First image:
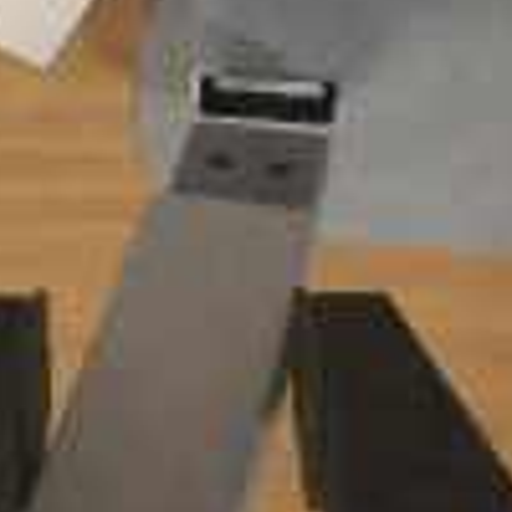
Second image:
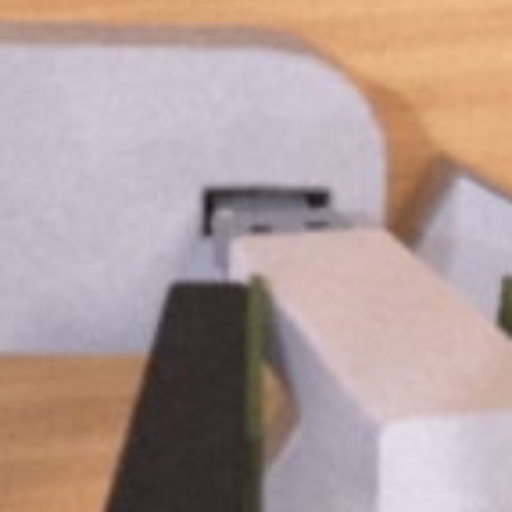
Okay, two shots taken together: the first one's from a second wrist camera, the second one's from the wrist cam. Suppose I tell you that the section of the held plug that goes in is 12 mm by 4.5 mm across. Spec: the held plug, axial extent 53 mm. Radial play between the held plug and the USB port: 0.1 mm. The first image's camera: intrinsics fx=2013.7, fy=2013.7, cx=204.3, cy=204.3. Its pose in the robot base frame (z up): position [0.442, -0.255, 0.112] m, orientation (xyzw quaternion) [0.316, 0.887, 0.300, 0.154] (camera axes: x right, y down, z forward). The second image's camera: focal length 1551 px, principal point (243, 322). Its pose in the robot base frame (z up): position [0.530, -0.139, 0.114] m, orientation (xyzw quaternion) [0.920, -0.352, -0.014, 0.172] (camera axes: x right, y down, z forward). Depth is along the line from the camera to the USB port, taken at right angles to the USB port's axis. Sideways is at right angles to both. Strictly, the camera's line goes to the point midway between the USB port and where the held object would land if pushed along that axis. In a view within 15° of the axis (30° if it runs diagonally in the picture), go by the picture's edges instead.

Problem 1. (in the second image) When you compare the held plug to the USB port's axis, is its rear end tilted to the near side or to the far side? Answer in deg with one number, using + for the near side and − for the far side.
-3
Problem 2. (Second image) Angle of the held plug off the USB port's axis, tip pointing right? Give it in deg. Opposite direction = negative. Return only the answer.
-7
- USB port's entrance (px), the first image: (267, 99)
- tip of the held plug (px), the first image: (262, 146)
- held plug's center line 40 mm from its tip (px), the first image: (152, 479)
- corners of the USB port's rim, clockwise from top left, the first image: (199, 72), (338, 83), (334, 126), (197, 115)
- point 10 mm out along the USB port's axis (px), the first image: (260, 168)
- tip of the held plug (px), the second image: (273, 233)
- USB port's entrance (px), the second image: (266, 214)
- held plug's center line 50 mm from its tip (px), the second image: (464, 444)
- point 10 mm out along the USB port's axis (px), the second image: (277, 242)
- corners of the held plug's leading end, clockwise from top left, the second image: (211, 214), (335, 206), (334, 252), (211, 260)
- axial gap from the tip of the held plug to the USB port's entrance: 7 mm
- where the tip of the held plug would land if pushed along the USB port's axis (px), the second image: (265, 214)
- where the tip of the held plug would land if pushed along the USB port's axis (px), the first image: (267, 99)
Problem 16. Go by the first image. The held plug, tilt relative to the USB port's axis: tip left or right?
right
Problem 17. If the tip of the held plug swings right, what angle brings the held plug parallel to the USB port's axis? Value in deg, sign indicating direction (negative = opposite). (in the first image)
-8
